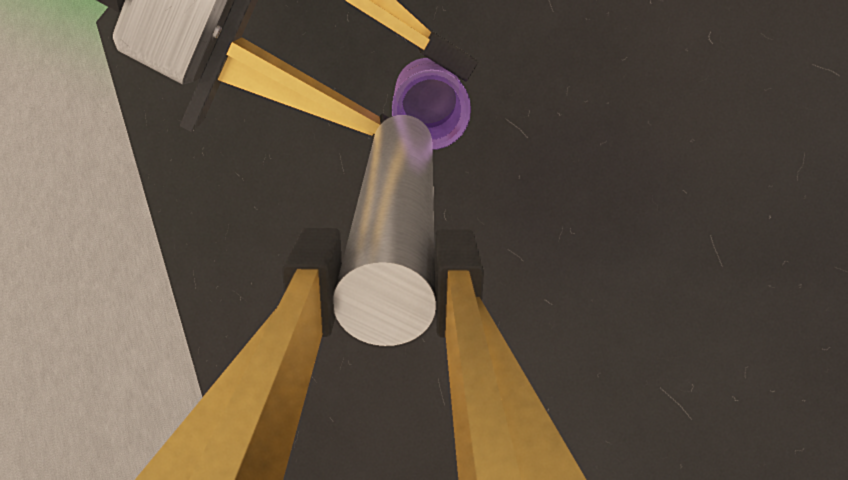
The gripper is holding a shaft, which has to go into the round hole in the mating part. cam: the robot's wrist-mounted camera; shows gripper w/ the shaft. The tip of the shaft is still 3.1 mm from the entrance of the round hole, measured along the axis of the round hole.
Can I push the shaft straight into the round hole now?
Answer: No. Swing the shaft's rear end 7 deg toward the top of the picture, pivoting on its tip. Move the shaft 13 mm right and 14 mm toward the top of the picture. Then slide it straight in.
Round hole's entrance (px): x=431, y=111
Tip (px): x=403, y=143
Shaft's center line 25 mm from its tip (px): x=400, y=164
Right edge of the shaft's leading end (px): x=432, y=143
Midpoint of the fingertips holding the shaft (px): x=388, y=261
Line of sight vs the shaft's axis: 20 deg
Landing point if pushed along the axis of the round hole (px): x=403, y=142
